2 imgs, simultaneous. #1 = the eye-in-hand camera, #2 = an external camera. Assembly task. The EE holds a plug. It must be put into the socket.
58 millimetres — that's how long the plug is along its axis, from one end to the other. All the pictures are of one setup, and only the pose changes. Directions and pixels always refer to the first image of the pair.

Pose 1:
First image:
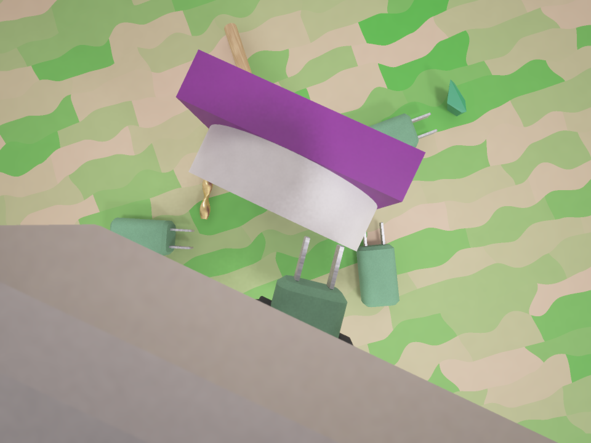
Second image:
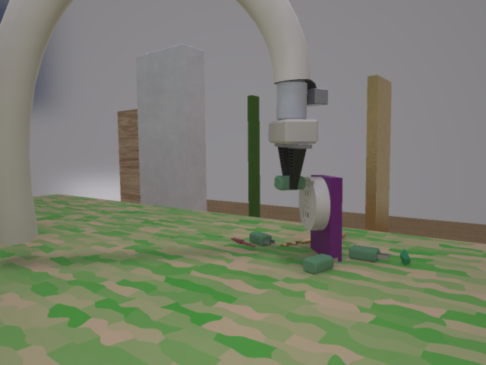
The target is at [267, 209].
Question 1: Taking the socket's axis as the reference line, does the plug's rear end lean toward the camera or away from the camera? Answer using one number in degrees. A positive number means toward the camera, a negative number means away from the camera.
1

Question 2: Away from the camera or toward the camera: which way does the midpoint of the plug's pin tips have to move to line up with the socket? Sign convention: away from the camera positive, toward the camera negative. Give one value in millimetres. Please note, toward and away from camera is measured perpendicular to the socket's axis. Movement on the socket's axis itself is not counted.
21.1

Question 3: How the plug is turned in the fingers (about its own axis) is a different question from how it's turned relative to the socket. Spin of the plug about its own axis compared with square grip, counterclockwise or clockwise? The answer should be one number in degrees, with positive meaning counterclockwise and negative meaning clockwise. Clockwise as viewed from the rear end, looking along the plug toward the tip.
-5

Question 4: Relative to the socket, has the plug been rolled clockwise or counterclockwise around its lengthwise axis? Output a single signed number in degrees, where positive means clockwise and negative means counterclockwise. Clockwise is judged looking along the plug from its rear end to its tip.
8

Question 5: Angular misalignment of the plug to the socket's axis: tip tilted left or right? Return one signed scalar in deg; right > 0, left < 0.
-11
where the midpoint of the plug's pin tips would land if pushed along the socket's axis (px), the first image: [325, 237]
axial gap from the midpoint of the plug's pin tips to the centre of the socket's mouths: 1.5 mm

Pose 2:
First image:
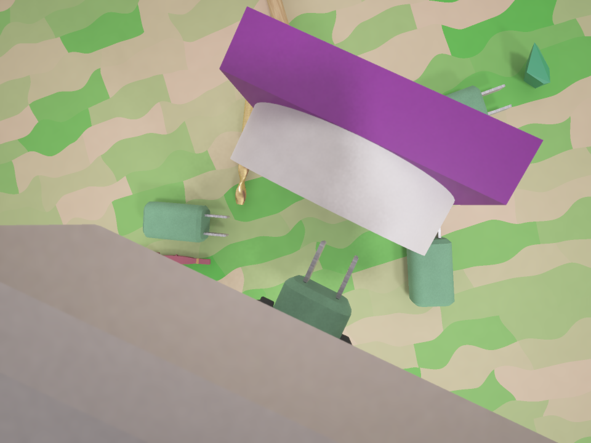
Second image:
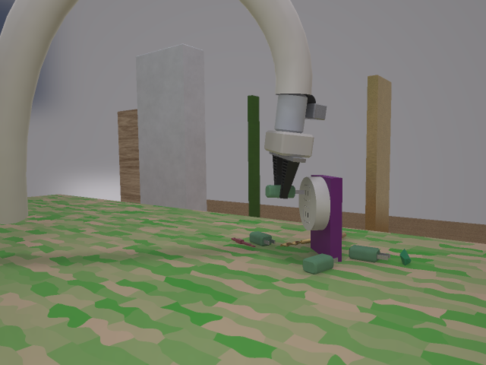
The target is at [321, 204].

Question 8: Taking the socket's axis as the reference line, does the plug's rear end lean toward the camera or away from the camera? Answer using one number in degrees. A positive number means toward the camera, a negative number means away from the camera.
3

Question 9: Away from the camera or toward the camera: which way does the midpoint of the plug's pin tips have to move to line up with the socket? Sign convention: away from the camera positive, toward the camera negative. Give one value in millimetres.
2.8

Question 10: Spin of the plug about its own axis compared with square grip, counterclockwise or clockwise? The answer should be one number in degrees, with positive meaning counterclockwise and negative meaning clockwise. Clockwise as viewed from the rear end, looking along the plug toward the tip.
10

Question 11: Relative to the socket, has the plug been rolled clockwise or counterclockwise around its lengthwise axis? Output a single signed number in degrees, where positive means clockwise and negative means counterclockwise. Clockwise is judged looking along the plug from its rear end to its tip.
-5

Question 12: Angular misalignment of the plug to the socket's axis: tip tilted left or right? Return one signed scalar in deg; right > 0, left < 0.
-2
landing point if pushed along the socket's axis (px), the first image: [354, 221]
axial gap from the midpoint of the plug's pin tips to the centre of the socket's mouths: 11.0 mm

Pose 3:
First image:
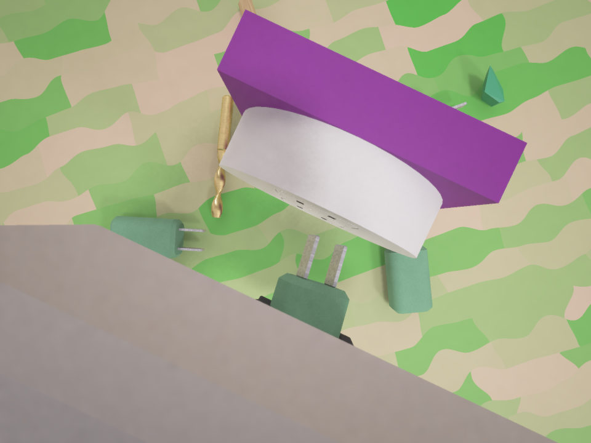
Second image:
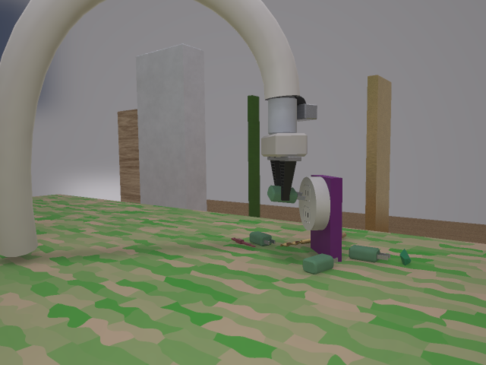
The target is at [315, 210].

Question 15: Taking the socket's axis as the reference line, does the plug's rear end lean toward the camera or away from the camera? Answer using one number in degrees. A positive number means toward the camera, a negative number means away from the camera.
7

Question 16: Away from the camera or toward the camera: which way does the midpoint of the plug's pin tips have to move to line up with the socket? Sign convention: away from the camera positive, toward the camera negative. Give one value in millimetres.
-4.9

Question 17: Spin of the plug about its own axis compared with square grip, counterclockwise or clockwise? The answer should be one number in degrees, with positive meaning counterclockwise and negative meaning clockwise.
-24

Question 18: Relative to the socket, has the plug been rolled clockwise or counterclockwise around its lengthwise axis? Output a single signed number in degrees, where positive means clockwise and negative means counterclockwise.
25

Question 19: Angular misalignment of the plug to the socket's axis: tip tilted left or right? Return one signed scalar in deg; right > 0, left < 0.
-8
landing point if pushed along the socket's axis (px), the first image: [337, 220]
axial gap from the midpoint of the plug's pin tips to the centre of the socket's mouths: 8.1 mm

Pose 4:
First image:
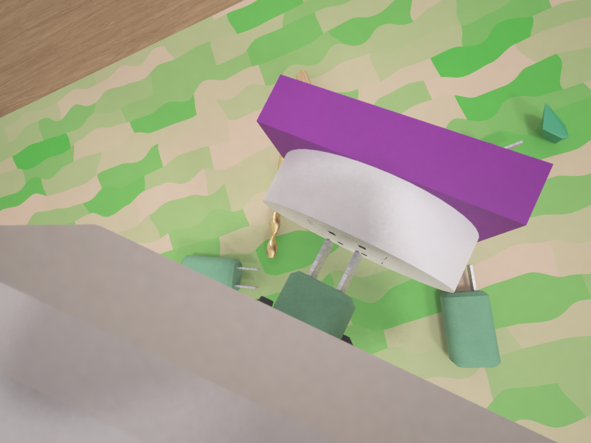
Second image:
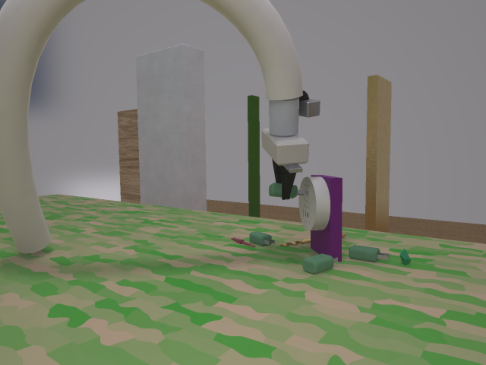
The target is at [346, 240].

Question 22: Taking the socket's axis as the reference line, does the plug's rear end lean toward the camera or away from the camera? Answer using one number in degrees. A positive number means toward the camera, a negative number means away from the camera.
7

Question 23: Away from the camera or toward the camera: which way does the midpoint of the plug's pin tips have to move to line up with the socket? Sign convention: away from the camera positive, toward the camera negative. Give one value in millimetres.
-0.1

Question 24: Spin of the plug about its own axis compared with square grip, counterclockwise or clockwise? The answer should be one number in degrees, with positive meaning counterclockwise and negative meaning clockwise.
30

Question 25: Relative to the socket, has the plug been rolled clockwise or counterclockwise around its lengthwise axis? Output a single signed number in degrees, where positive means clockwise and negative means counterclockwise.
-14

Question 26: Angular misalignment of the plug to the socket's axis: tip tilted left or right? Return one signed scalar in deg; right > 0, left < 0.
1
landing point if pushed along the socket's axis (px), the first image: [347, 240]
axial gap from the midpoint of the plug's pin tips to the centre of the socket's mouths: 2.7 mm

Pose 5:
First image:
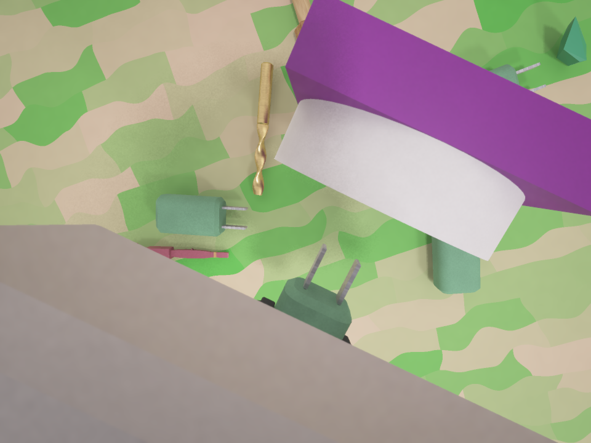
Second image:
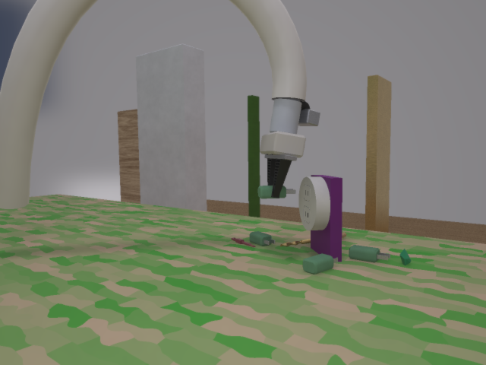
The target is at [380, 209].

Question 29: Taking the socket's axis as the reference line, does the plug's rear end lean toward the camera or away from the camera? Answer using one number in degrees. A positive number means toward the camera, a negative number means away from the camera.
0

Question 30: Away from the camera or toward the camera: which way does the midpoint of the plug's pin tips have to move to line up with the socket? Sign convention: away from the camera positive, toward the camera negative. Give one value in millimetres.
3.5

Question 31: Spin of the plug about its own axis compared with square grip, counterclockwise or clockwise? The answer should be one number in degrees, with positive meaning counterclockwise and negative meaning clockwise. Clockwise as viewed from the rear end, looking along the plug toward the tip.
0

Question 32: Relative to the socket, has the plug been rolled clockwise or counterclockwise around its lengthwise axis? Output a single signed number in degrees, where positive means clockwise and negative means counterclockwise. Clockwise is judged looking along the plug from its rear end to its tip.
0

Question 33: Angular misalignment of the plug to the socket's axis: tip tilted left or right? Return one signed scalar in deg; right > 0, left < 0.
0
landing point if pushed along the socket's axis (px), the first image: [367, 203]
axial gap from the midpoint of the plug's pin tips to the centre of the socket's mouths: 19.2 mm
